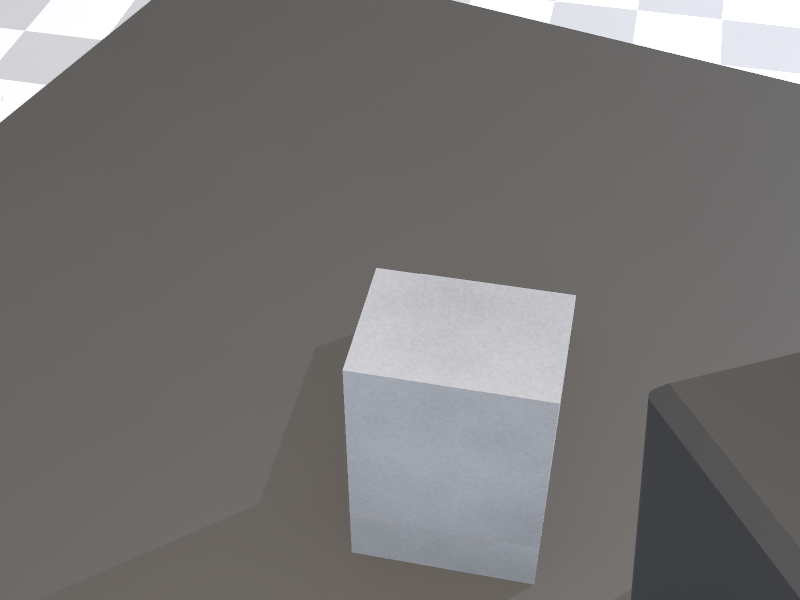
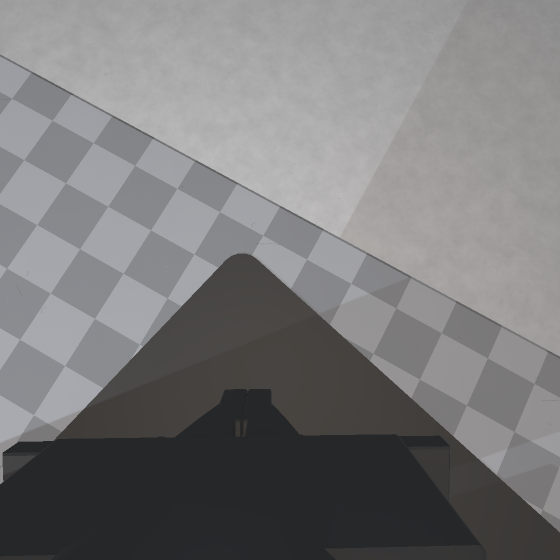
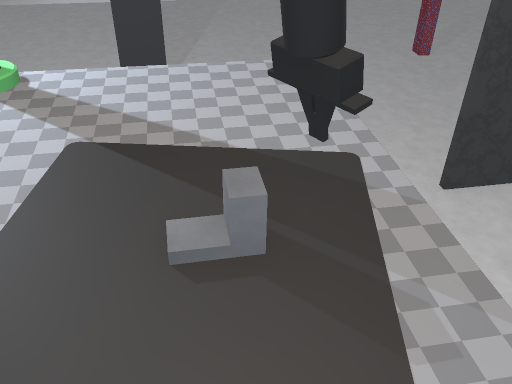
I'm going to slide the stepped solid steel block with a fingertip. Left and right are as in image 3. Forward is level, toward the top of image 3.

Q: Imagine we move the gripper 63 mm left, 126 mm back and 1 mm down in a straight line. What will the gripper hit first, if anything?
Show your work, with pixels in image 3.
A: Path of the gripper's tip: (318, 137) to (253, 218)
Height above the table: 50 mm to 49 mm
After 102 mm, a finger hits the stepped solid steel block at (260, 176).
Answer: The stepped solid steel block
